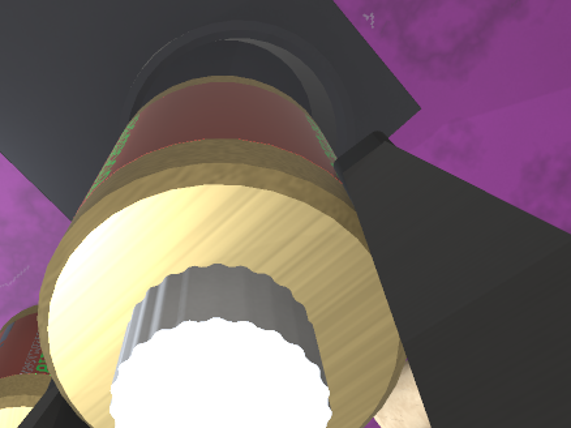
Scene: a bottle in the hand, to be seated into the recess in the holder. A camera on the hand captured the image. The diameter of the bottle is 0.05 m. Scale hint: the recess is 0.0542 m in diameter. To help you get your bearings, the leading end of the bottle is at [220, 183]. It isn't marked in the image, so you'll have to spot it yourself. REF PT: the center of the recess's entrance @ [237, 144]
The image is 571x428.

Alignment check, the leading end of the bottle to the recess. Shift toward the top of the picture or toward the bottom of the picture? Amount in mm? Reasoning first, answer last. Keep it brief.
Leading end at [220, 183], recess at [237, 144]
Gap along the axis ≈ 22.1 mm
Pushed straight in, it lands at [211, 165]
Its miss has a component of 20.8 px toward the bottom of the picture
Scale that way ≈ 3.75 px/mm
Offset = 20.8 / 3.75 = 5.5 mm
Answer: Up, 5.5 mm

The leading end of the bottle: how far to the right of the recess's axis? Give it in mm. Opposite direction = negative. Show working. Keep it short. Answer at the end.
Leading end at [220, 183], recess at [237, 144]
Gap along the axis ≈ 22.1 mm
Pushed straight in, it lands at [211, 165]
Its miss has a component of 25.8 px to the left
Scale that way ≈ 3.78 px/mm
Offset = 25.8 / 3.78 = 6.8 mm
Answer: -6.8

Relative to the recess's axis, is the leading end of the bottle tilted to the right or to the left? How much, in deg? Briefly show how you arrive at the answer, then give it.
Leading end at [220, 183]
50 mm back along its center line: [219, 302]
If it were straight, that would be at [260, 259]
The difference has a component of 38.7 px to the left
At about 6.76 px/mm, that's 38.7 / 6.76 = 5.7 mm
Its rear end leans asin(5.7 / 50) = 7° that way, so its leading end points to the right
Answer: Right, 7°

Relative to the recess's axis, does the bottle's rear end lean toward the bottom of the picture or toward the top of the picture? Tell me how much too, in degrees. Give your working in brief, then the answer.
Leading end at [220, 183]
50 mm back along its center line: [219, 302]
If it were straight, that would be at [260, 259]
The difference has a component of 45.0 px toward the bottom of the picture
At about 6.38 px/mm, that's 45.0 / 6.38 = 7.1 mm
Its rear end leans asin(7.1 / 50) = 8° that way, so its leading end points toward the top of the picture
Answer: Down, 8°

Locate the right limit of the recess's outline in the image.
[338, 143]

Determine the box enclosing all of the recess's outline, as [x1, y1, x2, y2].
[134, 38, 339, 242]

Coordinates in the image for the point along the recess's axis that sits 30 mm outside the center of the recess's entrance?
[257, 166]

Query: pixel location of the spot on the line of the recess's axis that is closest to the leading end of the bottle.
[251, 159]
